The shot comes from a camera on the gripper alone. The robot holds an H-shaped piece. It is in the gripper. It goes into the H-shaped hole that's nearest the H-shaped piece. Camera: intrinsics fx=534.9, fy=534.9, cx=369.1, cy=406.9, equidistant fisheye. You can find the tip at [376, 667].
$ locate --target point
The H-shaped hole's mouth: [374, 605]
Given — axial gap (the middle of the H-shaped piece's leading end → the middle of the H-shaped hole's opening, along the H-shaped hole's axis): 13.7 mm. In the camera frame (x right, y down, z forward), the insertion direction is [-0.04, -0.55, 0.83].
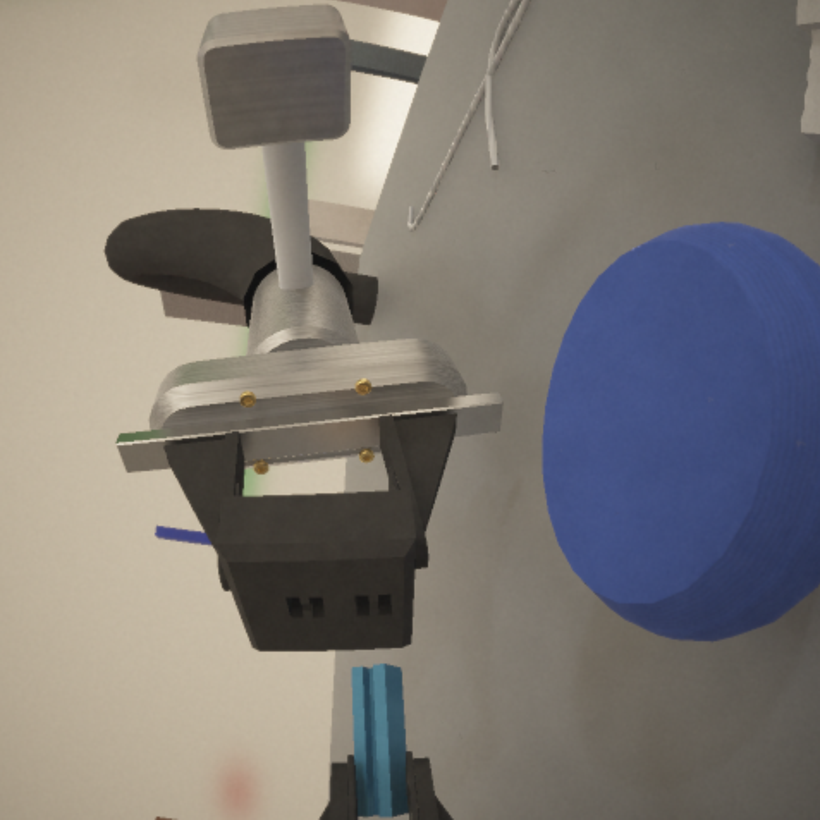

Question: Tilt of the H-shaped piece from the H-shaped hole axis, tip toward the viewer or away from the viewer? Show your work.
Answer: If it were straight, the H-shaped piece would be seen about 62° from end-on
It's seen about 81° from end-on
Its tail end leans 81 - 62 = 19° away from the viewer, so its tip points toward the viewer
Answer: Toward

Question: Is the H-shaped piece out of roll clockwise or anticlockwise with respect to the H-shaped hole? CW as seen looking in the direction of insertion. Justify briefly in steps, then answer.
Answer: Across its tip, its midline runs from [360, 669] to [393, 665]
Matched to the H-shaped hole, that would run from [358, 668] to [395, 666]
So it's rolled about 29° anticlockwise
Answer: Anticlockwise

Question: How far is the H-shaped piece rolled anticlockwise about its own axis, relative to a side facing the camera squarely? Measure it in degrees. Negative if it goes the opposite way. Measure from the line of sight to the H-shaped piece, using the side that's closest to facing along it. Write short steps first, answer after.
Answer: Across its tip, its midline runs from [360, 669] to [393, 665]
Square to the camera, that would run from [358, 668] to [395, 666]
So it's rolled about 29° anticlockwise
Answer: 29

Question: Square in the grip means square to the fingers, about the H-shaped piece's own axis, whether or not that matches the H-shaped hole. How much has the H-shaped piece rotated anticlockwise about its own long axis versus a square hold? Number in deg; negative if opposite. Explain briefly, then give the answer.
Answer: Across its tip, its midline runs from [360, 669] to [393, 665]
Square in the fingers, that would run from [358, 668] to [395, 666]
So it's rolled about 29° anticlockwise
Answer: 29

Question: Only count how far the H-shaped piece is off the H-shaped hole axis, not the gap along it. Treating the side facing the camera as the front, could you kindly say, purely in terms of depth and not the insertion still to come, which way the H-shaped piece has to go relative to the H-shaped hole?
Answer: Toward the front

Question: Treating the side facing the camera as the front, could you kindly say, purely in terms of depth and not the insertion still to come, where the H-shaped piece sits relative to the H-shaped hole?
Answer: Behind it
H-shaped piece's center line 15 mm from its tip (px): [380, 742]
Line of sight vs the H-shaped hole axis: 55°
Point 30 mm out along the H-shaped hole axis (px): [380, 739]
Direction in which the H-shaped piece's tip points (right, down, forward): [-0.04, -0.79, 0.61]
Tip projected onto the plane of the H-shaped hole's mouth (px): [373, 611]
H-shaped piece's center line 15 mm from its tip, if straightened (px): [380, 737]
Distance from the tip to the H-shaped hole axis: 2.3 mm
